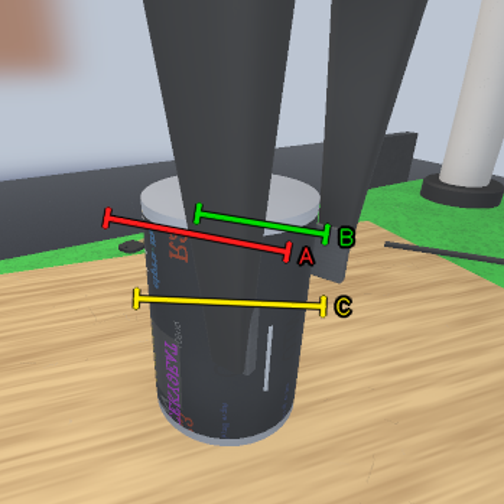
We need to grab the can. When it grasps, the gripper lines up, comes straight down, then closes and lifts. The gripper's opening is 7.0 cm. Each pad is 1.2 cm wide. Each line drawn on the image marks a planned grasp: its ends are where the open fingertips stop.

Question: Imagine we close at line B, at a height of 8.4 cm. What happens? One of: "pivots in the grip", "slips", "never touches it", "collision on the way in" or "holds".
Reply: slips
